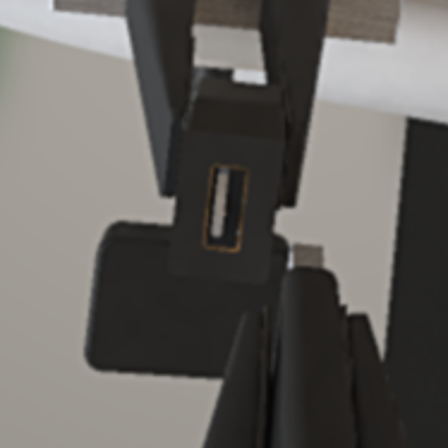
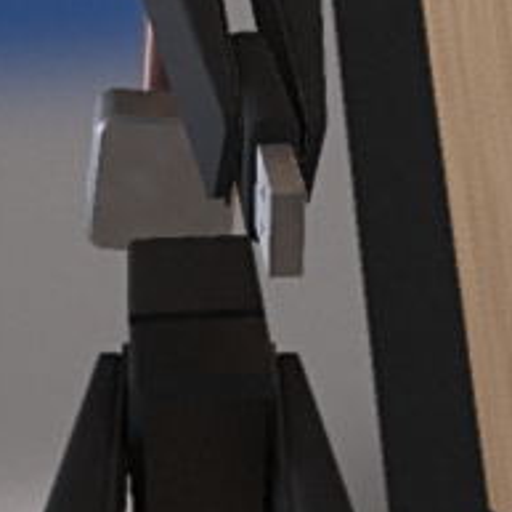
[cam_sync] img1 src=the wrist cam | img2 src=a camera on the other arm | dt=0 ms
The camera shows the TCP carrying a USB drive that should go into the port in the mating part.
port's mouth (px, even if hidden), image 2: [190, 316]
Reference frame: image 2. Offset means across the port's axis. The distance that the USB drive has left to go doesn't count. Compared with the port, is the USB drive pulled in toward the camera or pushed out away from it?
Pulled in
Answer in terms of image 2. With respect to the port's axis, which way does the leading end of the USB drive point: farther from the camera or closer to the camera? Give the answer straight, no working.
closer
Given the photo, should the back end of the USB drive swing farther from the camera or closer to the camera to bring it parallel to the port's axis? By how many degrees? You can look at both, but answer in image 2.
closer, 2°
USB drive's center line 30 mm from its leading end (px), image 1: [306, 425]
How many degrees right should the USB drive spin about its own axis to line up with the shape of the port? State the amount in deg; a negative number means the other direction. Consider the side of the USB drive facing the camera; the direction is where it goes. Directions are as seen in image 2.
0
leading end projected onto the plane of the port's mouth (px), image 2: [291, 254]
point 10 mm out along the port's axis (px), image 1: [220, 243]
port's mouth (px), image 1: [225, 208]
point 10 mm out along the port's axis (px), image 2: [185, 264]
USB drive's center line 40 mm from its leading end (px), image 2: [248, 93]
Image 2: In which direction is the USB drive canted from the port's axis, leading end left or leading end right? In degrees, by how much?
right, 1°
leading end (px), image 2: [287, 235]
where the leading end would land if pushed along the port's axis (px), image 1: [302, 269]
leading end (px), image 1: [302, 283]
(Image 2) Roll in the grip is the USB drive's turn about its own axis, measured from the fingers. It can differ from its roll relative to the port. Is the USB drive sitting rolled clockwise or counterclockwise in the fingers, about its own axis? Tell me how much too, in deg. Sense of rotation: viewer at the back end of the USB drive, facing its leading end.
clockwise, 7°
